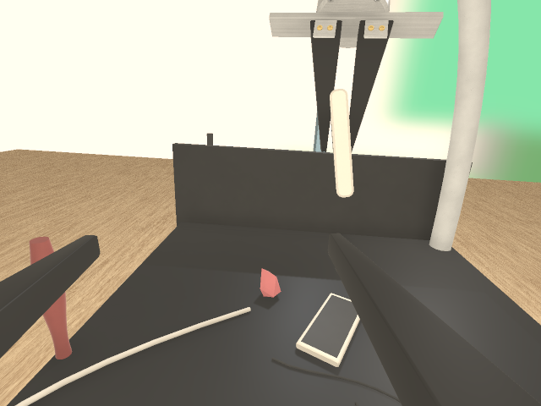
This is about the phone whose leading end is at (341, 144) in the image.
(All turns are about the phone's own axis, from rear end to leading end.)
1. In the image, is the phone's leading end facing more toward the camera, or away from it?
toward

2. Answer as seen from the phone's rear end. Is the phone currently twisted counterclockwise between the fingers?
no

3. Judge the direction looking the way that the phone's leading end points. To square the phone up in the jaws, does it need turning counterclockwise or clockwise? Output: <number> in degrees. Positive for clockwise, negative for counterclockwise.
-11
